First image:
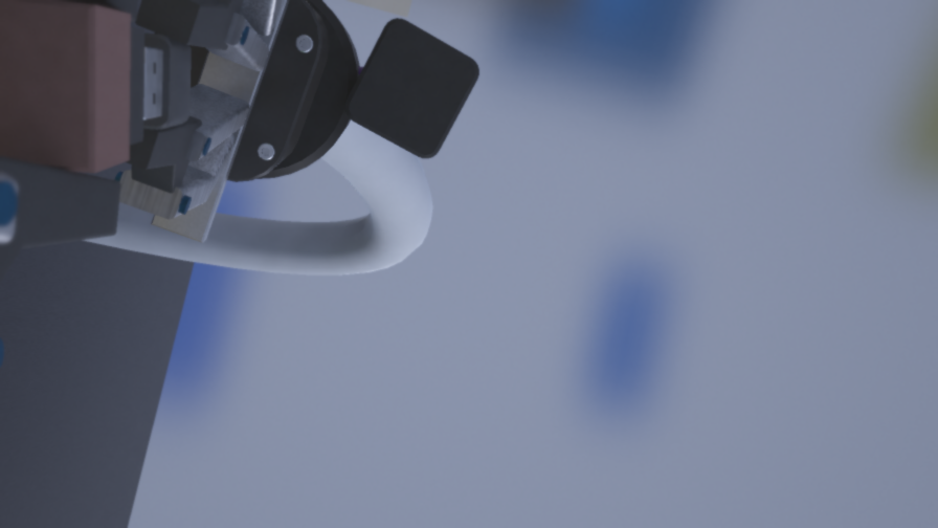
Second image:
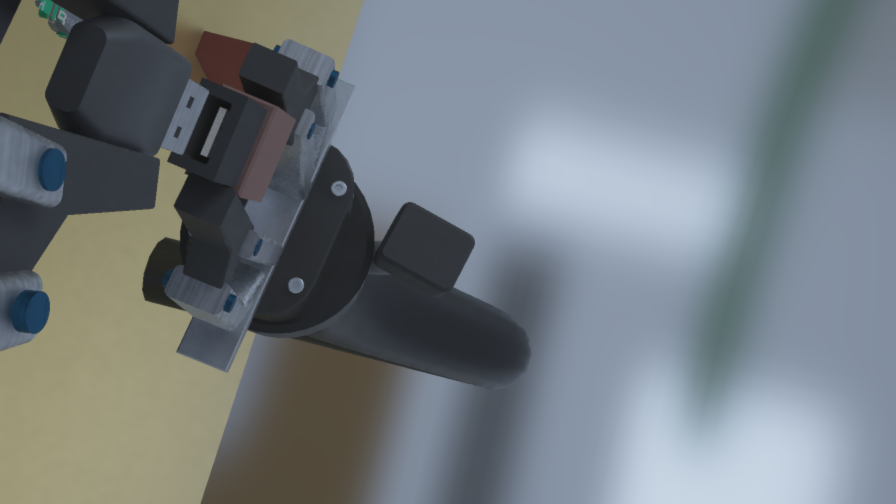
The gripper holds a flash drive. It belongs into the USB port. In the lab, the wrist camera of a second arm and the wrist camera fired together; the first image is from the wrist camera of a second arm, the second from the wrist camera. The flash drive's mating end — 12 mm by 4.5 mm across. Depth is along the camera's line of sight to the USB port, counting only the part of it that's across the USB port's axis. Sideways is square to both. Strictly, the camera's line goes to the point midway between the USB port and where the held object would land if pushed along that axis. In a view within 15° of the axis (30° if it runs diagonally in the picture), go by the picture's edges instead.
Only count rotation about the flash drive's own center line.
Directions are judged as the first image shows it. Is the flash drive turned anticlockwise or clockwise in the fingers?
anticlockwise

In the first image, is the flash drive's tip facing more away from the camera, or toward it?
toward

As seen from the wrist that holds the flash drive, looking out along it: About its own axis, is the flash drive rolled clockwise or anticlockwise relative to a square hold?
clockwise
